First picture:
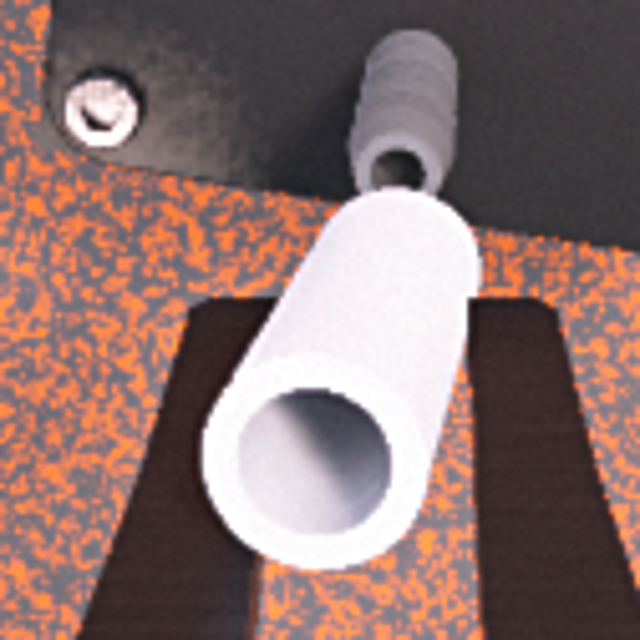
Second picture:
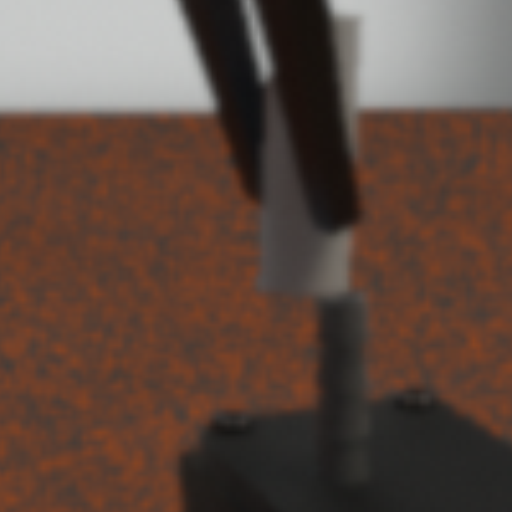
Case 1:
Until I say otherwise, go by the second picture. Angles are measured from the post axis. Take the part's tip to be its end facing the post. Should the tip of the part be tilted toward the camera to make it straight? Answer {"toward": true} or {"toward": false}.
{"toward": false}
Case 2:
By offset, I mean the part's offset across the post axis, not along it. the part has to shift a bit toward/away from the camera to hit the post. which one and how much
away, 3.4 mm
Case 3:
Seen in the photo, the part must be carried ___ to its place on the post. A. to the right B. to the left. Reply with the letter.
A
